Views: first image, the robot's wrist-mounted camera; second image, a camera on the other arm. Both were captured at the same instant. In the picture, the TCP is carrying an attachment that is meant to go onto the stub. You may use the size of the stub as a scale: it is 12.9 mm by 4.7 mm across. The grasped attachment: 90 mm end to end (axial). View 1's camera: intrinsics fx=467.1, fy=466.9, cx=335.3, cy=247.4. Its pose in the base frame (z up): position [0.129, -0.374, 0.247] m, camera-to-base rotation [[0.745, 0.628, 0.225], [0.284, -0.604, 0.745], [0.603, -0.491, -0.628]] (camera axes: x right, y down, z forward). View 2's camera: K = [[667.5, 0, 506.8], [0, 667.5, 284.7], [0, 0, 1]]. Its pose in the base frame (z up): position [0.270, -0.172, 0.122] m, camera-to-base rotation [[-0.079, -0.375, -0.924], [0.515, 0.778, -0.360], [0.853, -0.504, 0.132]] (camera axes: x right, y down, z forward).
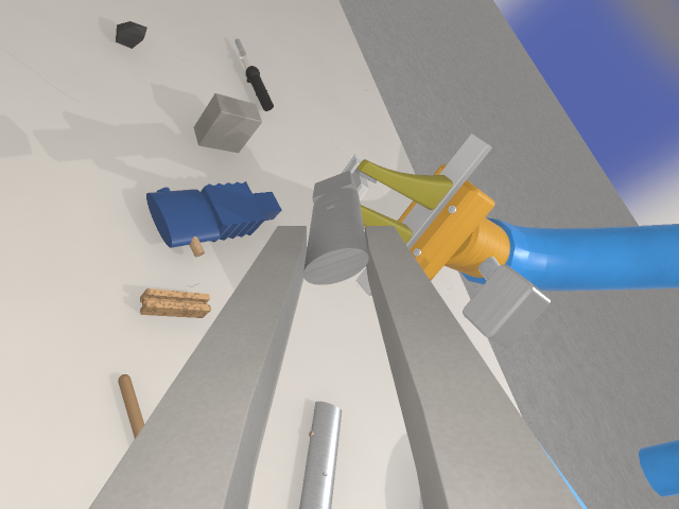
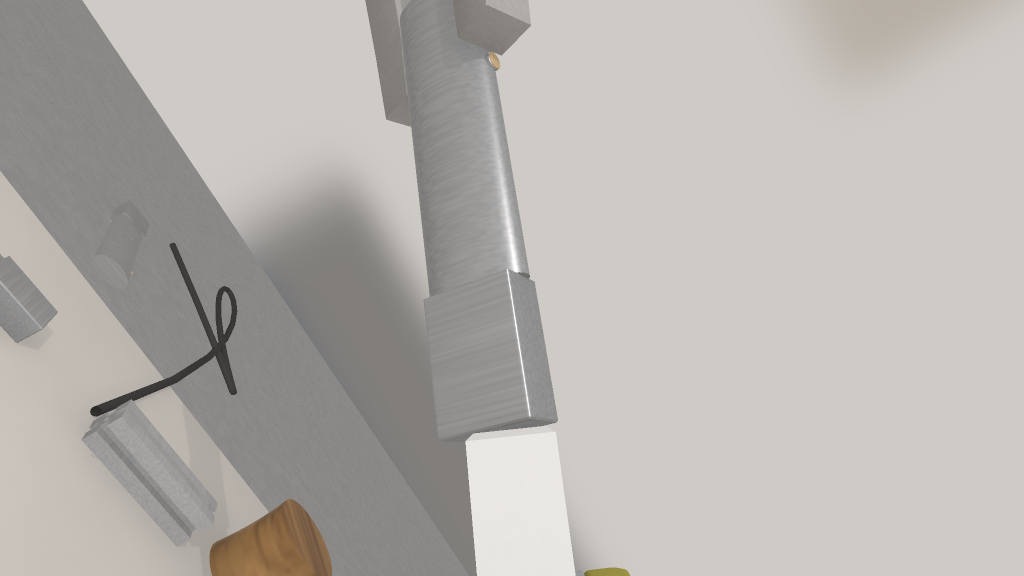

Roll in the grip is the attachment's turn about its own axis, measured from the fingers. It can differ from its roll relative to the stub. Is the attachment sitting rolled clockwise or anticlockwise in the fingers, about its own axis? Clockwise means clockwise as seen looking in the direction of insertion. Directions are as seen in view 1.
anticlockwise
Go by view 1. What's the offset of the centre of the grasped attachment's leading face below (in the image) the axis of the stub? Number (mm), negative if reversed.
-5.9
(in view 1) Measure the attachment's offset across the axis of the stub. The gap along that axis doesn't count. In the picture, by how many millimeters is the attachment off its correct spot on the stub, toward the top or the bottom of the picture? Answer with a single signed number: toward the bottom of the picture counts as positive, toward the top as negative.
-5.9 mm
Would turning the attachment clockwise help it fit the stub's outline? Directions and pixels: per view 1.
No.
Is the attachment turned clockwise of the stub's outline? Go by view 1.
Yes.
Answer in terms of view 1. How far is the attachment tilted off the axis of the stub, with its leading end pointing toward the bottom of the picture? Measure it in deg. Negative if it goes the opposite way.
-3
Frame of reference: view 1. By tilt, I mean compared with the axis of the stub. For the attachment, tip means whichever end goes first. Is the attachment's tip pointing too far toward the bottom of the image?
No
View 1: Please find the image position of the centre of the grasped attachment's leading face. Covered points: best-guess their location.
(335, 186)
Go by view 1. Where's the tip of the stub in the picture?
(357, 197)
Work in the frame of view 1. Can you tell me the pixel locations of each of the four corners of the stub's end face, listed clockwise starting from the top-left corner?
(361, 187), (365, 189), (352, 207), (348, 204)
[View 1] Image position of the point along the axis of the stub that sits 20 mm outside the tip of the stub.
(359, 208)
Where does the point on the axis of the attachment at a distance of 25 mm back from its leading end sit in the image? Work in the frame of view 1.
(335, 201)
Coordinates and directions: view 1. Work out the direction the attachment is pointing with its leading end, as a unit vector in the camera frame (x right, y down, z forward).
[0.00, -0.38, 0.92]
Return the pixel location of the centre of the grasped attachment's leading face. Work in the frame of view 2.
(498, 431)
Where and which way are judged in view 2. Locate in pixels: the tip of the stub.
(509, 431)
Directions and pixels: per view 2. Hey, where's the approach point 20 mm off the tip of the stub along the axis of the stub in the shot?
(495, 303)
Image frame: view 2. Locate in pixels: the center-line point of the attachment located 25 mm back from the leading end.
(478, 289)
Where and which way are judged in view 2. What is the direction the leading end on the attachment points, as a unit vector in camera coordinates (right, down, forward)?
[0.14, 0.93, -0.35]
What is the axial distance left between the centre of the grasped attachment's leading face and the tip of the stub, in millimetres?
2.2
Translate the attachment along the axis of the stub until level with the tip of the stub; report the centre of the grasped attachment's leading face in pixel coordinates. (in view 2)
(499, 445)
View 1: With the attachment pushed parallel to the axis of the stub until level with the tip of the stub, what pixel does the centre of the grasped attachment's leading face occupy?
(335, 185)
